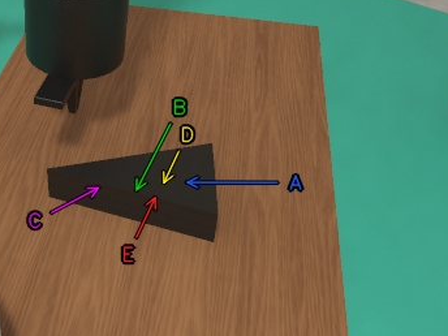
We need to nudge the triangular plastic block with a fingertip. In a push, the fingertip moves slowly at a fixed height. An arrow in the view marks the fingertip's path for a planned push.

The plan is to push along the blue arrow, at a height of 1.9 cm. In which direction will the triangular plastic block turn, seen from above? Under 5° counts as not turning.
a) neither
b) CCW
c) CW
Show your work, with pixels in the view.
The push goes from (277, 182) to (187, 182).
In the view, it goes mostly left.
The center of mass is at (158, 188). Projected to the push's height, it's at (158, 181).
The push's line passes through the center of mass.
Pushing left, through the center of mass, slides it with almost no turn.
Answer: a
